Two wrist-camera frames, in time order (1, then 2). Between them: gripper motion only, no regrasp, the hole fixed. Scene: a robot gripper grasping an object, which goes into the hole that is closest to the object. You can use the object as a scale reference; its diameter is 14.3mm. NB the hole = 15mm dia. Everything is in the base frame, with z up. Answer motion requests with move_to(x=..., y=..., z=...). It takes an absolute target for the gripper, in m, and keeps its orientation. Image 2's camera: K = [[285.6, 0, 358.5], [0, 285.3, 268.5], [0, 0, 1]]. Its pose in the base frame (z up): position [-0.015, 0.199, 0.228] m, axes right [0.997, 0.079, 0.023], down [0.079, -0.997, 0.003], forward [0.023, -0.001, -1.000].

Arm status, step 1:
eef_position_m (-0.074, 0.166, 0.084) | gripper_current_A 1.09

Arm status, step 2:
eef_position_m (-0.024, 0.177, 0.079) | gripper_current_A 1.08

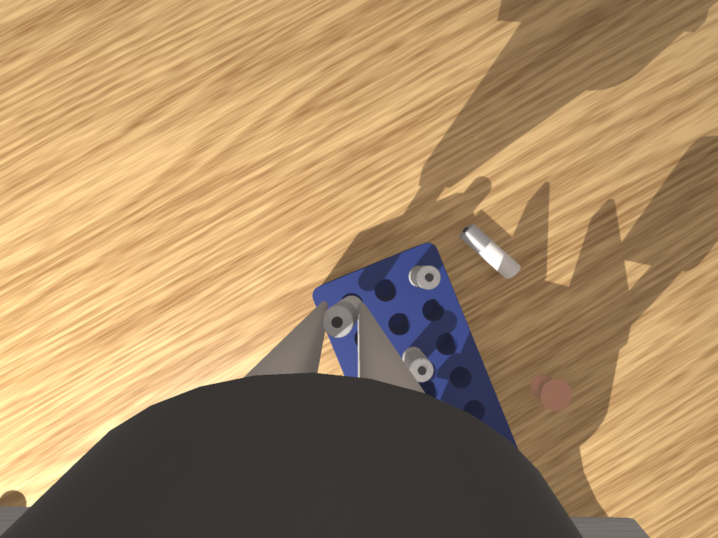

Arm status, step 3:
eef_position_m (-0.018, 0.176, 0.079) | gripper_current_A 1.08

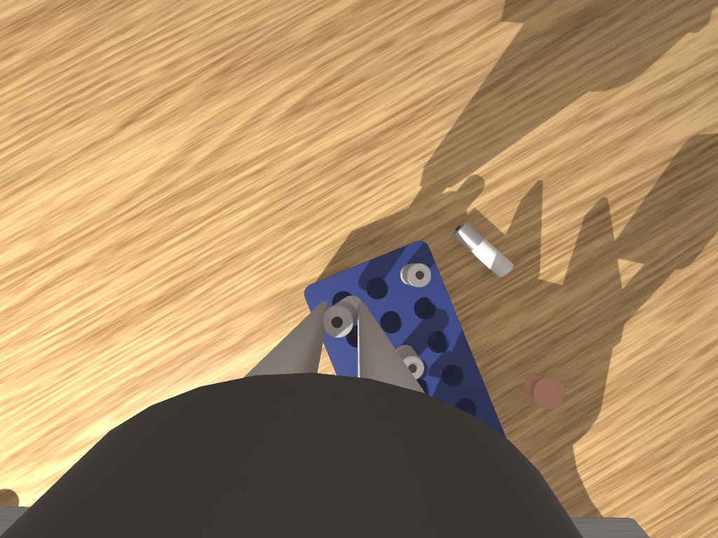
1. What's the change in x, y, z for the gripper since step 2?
(0.006, -0.001, 0.000)

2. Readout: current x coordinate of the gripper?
-0.018 m

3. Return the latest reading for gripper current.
1.08 A
